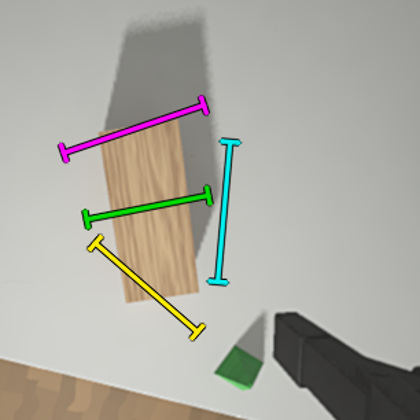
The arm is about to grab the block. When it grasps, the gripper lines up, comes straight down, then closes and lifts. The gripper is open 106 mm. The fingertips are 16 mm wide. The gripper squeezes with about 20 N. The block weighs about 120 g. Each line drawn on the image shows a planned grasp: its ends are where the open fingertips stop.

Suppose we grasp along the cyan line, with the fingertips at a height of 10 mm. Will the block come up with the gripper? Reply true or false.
false
